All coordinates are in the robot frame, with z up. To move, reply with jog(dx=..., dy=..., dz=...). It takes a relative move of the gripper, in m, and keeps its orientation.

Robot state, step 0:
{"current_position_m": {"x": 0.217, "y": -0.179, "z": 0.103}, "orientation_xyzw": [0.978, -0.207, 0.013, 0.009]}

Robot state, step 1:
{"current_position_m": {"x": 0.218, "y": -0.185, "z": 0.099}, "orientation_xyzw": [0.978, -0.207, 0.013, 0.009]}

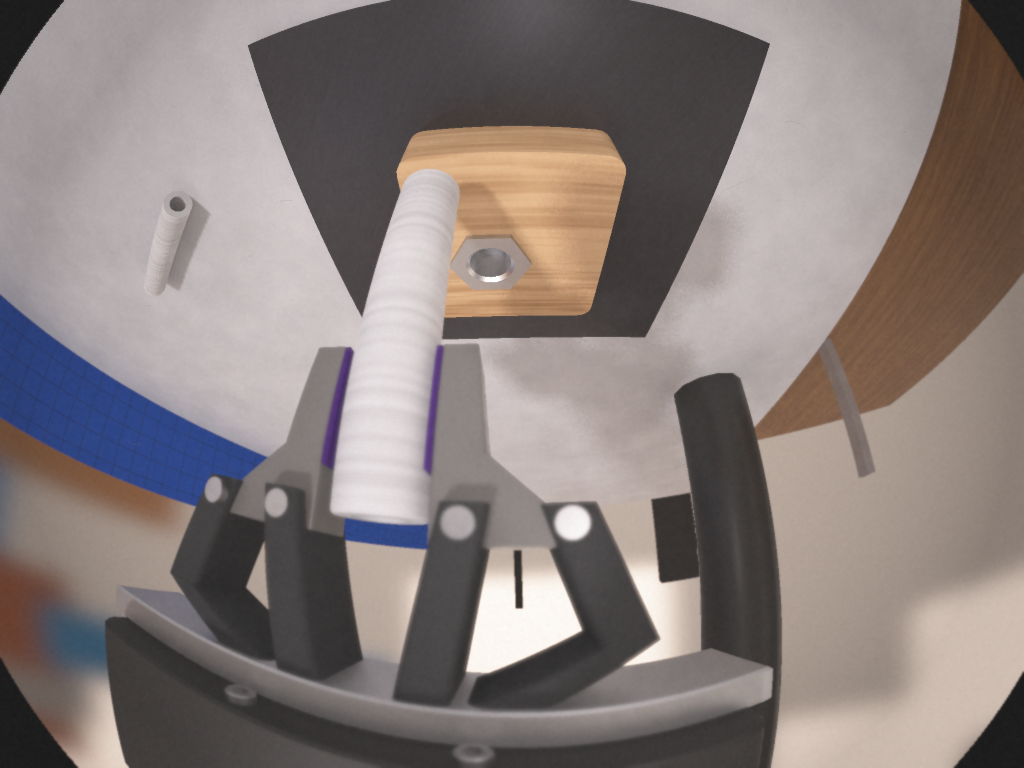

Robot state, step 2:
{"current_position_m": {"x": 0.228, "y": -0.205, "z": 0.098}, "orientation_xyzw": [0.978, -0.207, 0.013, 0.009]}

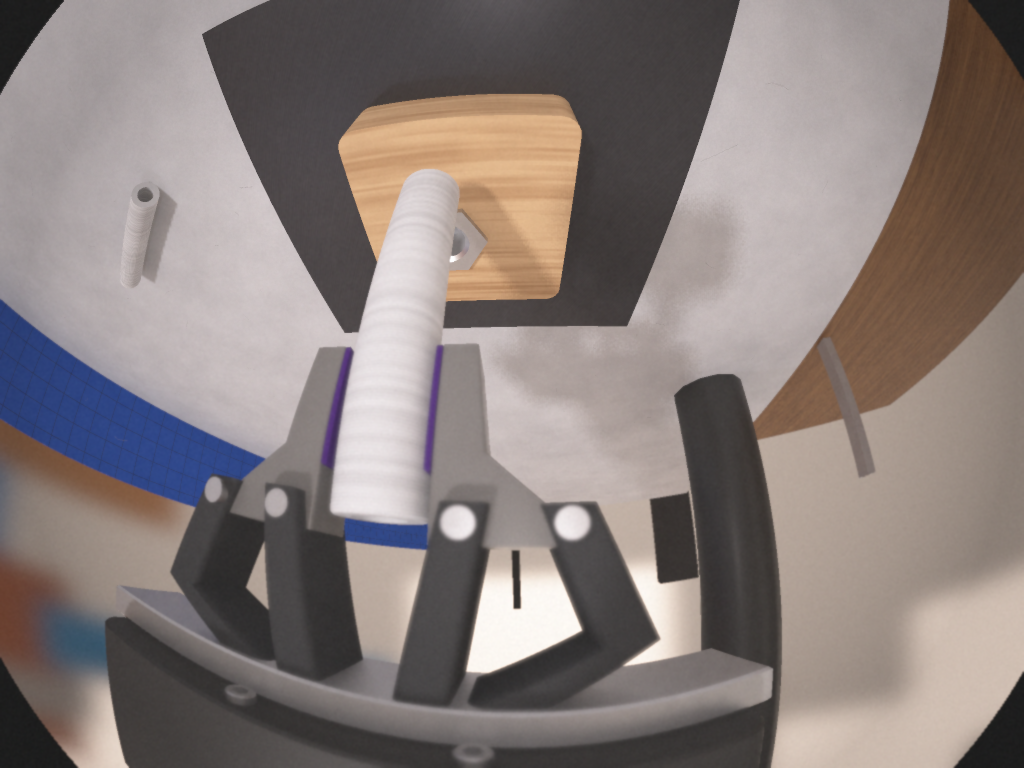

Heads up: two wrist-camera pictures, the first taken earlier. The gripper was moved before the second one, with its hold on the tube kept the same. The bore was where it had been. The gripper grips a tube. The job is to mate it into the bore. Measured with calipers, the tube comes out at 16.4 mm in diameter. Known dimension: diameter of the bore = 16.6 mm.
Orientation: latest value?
[0.978, -0.207, 0.013, 0.009]
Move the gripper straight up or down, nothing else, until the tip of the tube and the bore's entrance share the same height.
jog(dx=0.000, dy=0.000, dz=-0.016)
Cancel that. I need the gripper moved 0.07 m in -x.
jog(dx=-0.070, dy=0.000, dz=0.000)
